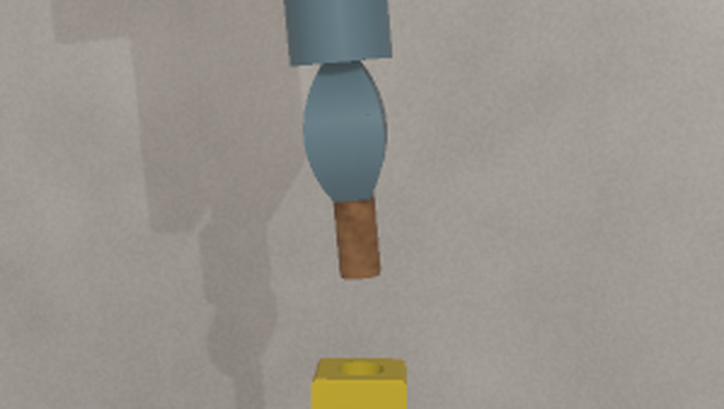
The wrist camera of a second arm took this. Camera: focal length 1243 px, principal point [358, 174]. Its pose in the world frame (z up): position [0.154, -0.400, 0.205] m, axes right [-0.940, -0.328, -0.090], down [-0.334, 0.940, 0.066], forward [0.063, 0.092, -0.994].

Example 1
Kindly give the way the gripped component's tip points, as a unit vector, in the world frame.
[-0.41, 0.91, -0.03]
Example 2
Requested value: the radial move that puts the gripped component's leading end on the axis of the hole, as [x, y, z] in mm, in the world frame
[-0.2, -0.1, 1.5]
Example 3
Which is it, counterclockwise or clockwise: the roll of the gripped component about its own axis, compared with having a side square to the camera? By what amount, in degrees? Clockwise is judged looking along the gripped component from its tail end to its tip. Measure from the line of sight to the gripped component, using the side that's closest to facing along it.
3° clockwise
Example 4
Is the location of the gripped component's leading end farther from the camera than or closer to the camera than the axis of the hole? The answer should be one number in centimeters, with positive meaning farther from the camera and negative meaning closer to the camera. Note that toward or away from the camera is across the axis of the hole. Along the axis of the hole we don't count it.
0.15
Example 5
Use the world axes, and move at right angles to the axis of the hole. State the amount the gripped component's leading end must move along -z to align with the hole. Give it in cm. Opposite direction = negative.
-0.15
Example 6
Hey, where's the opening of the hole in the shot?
[360, 368]
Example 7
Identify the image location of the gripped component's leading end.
[360, 274]
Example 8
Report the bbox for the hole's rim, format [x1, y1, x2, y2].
[337, 362, 383, 375]
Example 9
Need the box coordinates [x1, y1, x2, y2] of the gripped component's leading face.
[340, 269, 381, 279]
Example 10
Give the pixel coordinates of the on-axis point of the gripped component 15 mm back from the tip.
[347, 126]
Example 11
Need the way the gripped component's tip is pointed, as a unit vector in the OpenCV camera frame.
[0.09, 0.99, 0.09]
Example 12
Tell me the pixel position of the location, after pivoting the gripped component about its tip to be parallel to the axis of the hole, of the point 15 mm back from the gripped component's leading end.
[361, 125]
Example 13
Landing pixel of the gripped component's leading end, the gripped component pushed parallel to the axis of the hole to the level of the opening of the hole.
[360, 365]
